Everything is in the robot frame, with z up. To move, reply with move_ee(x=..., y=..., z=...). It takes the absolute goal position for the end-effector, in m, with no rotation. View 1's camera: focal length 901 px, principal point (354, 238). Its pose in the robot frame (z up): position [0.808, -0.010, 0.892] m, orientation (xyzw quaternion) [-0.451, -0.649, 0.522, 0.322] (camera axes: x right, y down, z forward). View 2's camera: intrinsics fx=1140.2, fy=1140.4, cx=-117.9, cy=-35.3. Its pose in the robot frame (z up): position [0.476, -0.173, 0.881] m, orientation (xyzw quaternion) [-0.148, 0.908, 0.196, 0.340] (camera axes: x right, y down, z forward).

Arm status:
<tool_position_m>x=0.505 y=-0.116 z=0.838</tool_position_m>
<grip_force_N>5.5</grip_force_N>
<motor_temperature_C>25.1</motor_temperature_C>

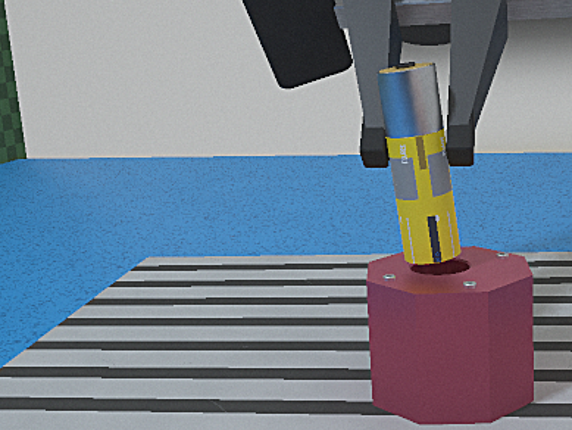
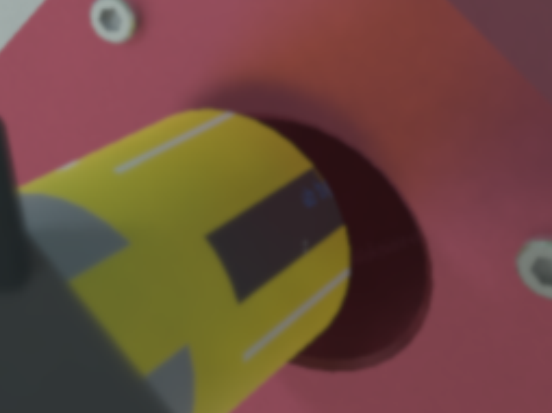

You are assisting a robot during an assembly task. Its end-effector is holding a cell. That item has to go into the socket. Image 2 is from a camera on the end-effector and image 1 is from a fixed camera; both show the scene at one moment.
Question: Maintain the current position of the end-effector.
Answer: move_ee(x=0.505, y=-0.116, z=0.838)

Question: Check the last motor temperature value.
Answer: 25.1 C

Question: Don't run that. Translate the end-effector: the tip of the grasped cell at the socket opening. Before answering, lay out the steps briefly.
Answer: Now at x=0.505 y=-0.116 z=0.838
Move by x=-0.004 y=0.001 z=-0.005
x: 0.505 - 0.004 = 0.501
y: -0.116 + 0.001 = -0.115
z: 0.838 - 0.005 = 0.833
Answer: move_ee(x=0.501, y=-0.115, z=0.833)
